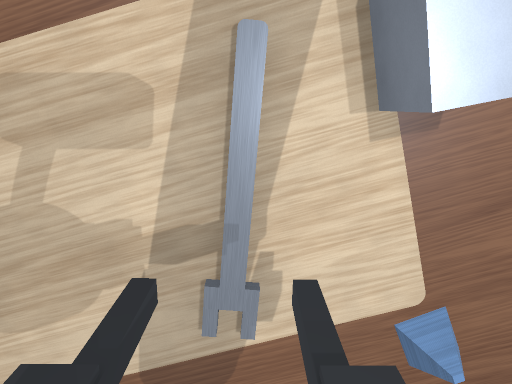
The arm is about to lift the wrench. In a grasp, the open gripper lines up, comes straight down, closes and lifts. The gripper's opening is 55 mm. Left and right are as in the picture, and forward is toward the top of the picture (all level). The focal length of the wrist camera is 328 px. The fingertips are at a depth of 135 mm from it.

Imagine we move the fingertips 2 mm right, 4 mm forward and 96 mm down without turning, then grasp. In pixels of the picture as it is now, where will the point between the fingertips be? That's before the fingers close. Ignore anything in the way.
(239, 209)

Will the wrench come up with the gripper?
Yes.

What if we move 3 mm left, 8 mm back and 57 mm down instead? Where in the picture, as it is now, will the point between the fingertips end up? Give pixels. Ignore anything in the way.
(228, 249)

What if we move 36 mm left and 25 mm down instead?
(153, 262)

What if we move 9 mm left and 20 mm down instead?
(208, 267)

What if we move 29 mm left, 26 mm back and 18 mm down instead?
(170, 318)
